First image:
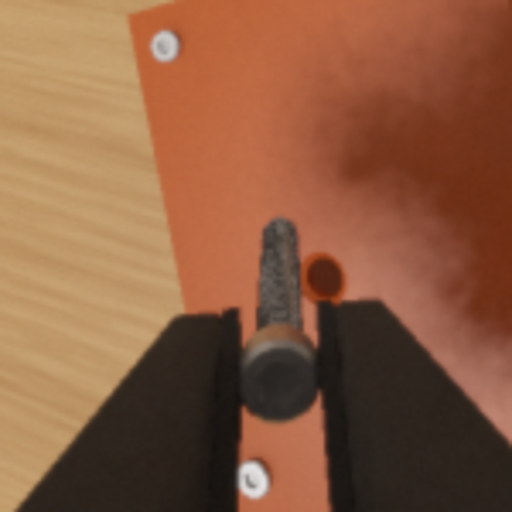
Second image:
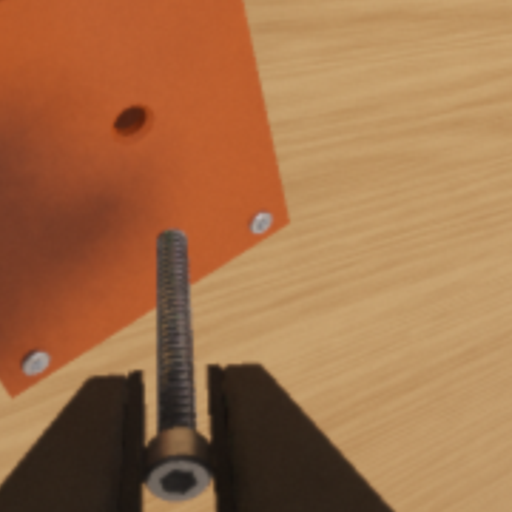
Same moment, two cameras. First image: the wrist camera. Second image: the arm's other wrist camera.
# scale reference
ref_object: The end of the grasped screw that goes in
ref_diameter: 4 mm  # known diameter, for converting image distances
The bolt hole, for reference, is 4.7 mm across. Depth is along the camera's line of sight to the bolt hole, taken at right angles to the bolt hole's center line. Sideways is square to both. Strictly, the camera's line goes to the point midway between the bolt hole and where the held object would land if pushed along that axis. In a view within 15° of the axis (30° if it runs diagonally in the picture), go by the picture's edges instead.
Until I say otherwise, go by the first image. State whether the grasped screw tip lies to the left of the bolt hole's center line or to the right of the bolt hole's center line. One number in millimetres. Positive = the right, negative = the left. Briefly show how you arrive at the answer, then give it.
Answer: Tip at [279, 234], bolt hole at [322, 279]
Gap along the axis ≈ 13.6 mm
Pushed straight in, it lands at [329, 207]
Its miss has a component of 7.3 px to the right
Scale that way ≈ 7.77 px/mm
Offset = 7.3 / 7.77 = 0.9 mm
So: 0.9

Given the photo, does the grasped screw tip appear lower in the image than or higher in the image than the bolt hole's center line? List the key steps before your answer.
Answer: Tip at [279, 234], bolt hole at [322, 279]
Gap along the axis ≈ 13.6 mm
Pushed straight in, it lands at [329, 207]
Its miss has a component of 72.8 px toward the top of the picture
Scale that way ≈ 8.73 px/mm
Offset = 72.8 / 8.73 = 8.3 mm
So: higher

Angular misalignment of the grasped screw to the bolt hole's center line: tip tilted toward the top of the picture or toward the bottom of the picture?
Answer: up

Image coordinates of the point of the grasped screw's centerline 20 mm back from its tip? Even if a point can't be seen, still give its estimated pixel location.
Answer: [279, 315]

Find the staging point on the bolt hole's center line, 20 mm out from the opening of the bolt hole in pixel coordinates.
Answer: [242, 336]

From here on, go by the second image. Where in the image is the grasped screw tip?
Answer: [172, 239]

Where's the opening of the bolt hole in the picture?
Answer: [133, 124]

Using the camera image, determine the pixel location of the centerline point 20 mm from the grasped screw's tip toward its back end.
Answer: [175, 371]

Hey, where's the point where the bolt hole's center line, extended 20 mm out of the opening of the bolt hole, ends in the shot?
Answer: [205, 220]

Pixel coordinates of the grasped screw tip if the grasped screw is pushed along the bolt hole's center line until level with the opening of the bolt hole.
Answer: [127, 175]

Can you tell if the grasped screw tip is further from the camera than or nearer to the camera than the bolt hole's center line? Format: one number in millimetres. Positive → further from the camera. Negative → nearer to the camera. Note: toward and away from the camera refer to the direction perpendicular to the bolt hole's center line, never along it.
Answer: 7.1

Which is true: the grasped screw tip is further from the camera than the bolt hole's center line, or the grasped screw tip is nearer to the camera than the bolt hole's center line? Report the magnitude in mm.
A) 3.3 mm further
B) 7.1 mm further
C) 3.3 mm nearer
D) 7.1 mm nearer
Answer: B
